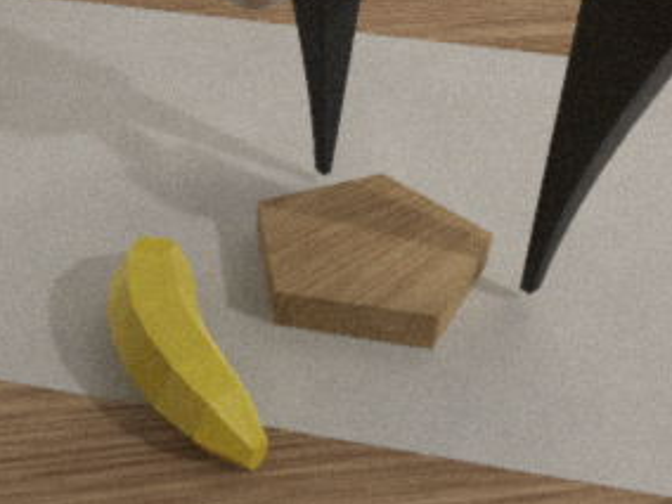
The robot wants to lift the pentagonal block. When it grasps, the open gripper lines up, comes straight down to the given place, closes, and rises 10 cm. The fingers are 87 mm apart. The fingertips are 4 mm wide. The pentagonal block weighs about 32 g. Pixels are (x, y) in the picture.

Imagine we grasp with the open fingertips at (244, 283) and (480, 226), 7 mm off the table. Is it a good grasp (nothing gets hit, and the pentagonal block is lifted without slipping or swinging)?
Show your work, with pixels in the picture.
Way in: clear.
The fingers overlap it by 7 mm from their tips.
Width at the pads: 70 mm
Once gripped, the pads press on it about 20° from head-on.
Weight: about 32 g
Center of mass: (366, 255), 2 mm horizontally from the middle of where it's gripped
The pads can hold that.
Answer: Yes
